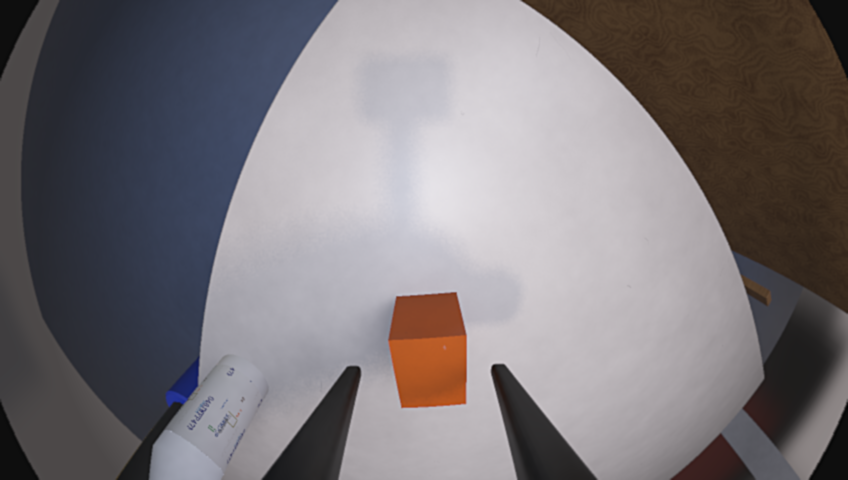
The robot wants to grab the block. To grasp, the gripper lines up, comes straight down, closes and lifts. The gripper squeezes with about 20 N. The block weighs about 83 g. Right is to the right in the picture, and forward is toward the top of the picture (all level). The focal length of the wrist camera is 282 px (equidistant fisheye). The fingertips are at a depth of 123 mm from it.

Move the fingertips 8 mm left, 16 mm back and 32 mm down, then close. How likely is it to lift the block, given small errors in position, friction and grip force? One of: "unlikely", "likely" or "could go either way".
could go either way
